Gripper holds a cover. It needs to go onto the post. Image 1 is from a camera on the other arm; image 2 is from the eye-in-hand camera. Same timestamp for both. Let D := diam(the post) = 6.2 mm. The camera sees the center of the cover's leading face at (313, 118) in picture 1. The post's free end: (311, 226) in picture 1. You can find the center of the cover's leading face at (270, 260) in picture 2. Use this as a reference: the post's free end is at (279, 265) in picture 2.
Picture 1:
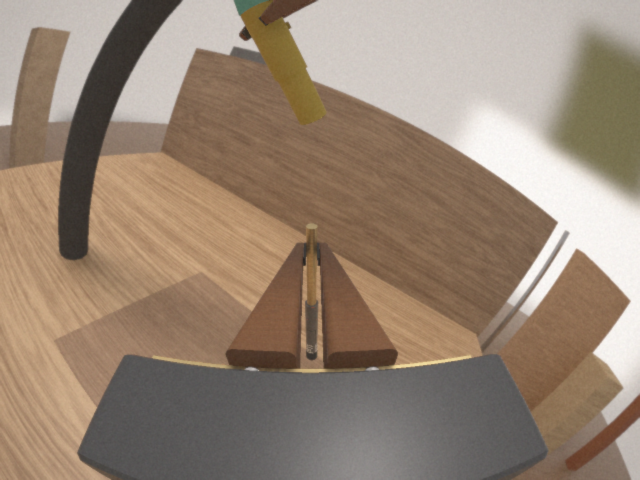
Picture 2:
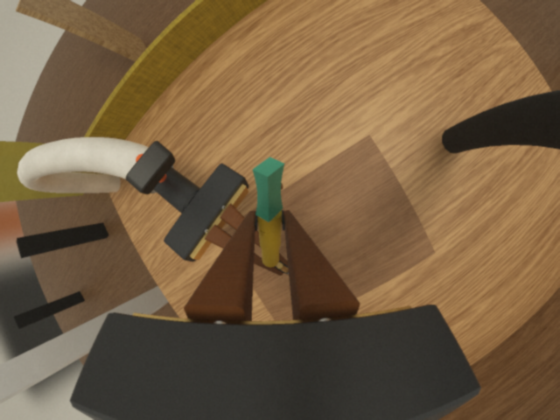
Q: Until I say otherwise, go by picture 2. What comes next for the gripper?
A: Tilt the cover's back end 8.8 degrees to the left and 24.1 degrees toward the bottom of the picture, pivoting on its leading end. Move the cover 1.2 mm to the left and 1.3 mm toward the top of the picture. Then push it straight on.

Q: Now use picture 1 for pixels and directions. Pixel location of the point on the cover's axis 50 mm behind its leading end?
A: (265, 24)

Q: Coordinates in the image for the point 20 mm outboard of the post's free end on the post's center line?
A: (311, 192)

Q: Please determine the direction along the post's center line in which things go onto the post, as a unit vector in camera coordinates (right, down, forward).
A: [-0.02, 0.84, 0.54]

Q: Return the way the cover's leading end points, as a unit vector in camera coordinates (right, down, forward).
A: [0.40, 0.70, 0.60]

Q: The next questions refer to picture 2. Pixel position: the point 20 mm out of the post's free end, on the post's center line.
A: (276, 263)

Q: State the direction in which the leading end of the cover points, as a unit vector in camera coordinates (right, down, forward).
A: [-0.02, 0.68, 0.73]

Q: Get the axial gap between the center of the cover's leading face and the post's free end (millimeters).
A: 57.8 mm

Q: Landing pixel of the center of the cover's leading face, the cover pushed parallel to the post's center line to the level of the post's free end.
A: (280, 266)

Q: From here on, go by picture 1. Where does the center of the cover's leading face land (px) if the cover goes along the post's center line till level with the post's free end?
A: (312, 224)

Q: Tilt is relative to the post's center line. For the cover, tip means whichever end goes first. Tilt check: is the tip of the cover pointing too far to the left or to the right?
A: right

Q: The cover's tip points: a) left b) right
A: b

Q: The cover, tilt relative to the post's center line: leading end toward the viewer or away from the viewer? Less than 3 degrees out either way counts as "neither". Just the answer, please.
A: Away

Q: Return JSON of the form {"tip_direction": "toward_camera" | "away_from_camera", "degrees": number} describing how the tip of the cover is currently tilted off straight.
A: {"tip_direction": "away_from_camera", "degrees": 7.0}
